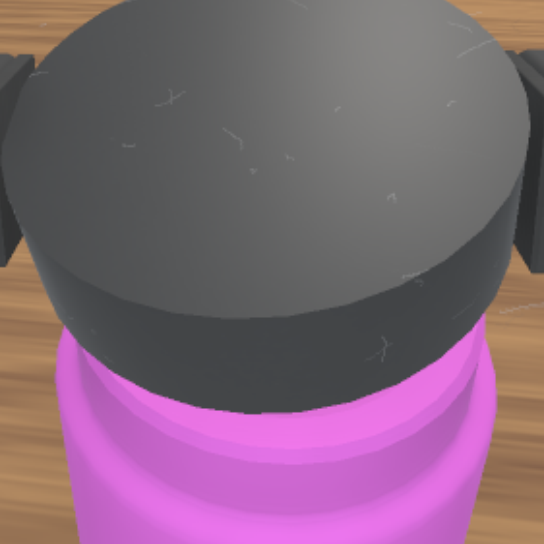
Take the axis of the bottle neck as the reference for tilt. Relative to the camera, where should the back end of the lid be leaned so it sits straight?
Away from the camera
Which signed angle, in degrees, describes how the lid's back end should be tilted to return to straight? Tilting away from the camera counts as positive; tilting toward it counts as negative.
+8°
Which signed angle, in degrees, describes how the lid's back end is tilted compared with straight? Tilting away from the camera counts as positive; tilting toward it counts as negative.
-8°
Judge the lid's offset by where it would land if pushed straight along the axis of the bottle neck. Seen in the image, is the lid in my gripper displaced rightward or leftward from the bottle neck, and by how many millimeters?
Leftward, 1.3 mm
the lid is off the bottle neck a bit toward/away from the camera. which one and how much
away, 1.3 mm
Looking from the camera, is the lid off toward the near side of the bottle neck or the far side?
Far side
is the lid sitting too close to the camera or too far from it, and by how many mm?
too far from the camera, 1.3 mm
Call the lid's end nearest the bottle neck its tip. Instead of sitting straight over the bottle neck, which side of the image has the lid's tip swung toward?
Right
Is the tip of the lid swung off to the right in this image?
Yes.
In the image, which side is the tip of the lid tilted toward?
Right
